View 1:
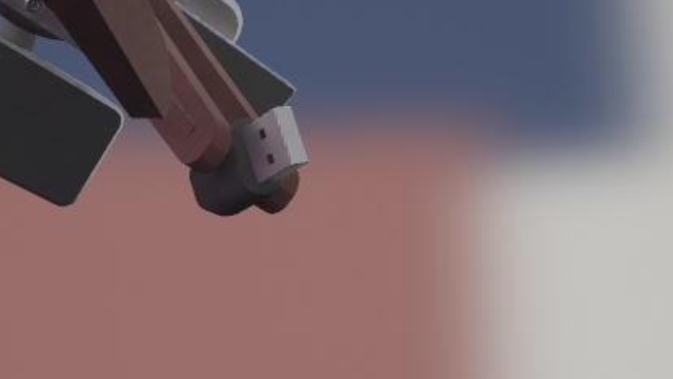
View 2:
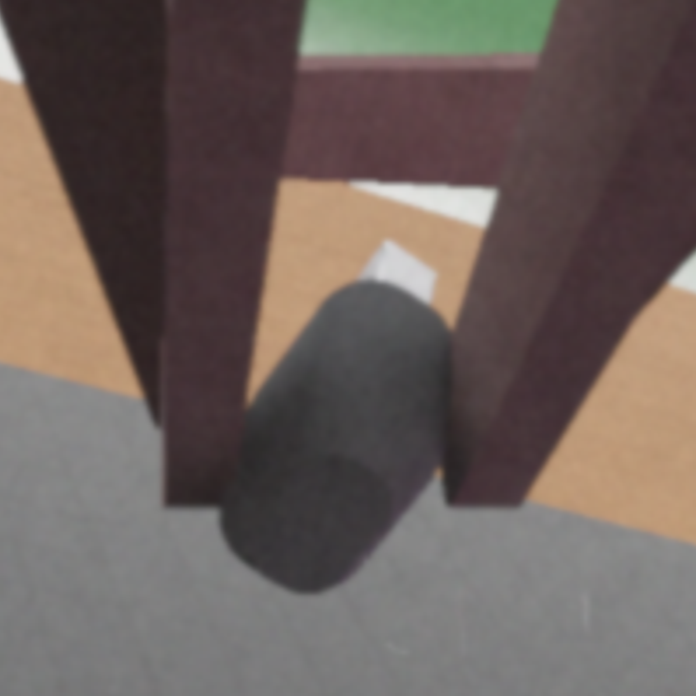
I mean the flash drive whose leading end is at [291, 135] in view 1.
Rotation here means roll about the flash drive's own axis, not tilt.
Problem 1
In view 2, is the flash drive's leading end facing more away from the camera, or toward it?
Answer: Away
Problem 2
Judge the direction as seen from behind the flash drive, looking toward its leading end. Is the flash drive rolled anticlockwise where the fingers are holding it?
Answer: No
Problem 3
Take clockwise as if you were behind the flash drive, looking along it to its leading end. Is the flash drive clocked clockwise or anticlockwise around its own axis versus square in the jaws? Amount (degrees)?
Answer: 32° clockwise
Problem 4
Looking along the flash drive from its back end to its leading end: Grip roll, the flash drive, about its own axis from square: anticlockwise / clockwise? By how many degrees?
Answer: 32° clockwise
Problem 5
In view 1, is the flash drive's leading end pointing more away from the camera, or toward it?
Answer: Toward
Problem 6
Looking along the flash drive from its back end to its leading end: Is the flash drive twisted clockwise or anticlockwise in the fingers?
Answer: Clockwise
